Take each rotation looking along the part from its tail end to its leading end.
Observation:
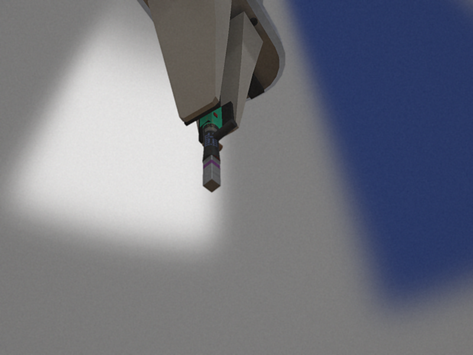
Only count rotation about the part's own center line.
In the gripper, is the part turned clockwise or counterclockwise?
Clockwise
